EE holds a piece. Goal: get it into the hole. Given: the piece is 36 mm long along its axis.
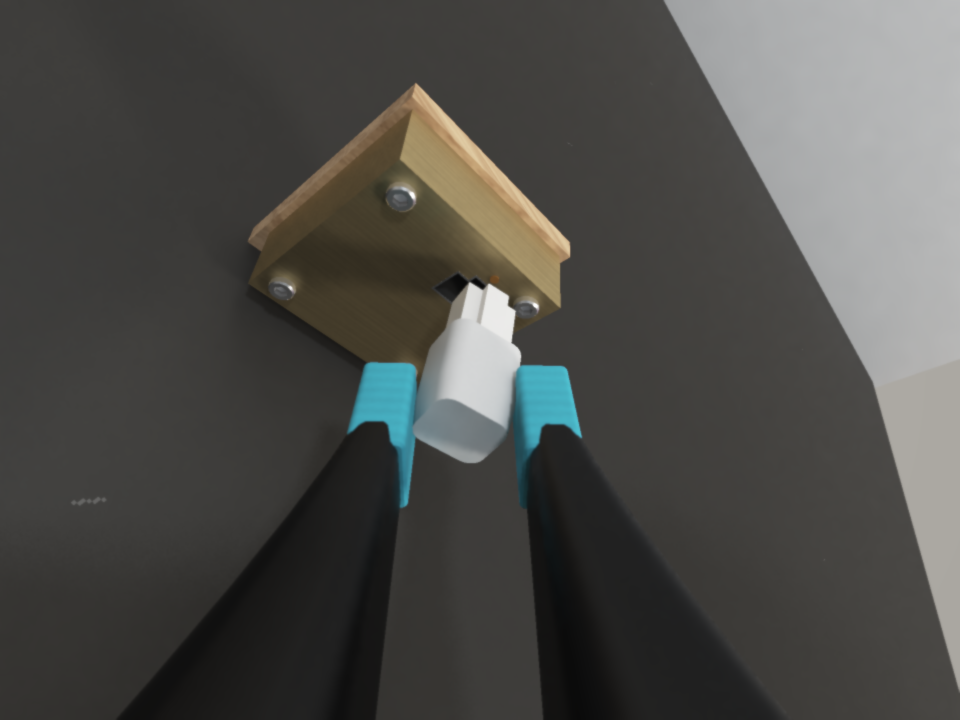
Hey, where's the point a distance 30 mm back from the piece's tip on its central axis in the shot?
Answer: (464, 408)
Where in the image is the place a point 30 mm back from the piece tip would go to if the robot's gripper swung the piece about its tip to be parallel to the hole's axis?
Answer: (473, 424)
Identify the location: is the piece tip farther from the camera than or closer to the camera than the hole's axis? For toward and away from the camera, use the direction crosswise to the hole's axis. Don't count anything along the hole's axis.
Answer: Closer
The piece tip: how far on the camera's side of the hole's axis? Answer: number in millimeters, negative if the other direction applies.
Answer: 4.3
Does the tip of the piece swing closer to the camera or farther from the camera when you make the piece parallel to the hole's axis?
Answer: Closer
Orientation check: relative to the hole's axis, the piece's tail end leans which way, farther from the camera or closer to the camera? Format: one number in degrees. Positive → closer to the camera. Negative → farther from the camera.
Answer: 8
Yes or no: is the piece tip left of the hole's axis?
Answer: No
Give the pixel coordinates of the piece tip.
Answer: (484, 306)
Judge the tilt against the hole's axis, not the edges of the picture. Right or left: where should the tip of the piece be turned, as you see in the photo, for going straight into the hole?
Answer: left
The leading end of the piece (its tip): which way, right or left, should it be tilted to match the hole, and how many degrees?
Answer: Left, 4°
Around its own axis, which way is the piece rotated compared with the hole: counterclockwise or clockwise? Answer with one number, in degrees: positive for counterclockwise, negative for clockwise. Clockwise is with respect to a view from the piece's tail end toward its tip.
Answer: 15
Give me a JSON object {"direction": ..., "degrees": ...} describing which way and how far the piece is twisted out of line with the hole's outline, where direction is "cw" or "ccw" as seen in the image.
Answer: {"direction": "ccw", "degrees": 15}
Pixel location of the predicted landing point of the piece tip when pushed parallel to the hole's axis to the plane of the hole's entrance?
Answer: (485, 284)
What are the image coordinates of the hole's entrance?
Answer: (465, 296)
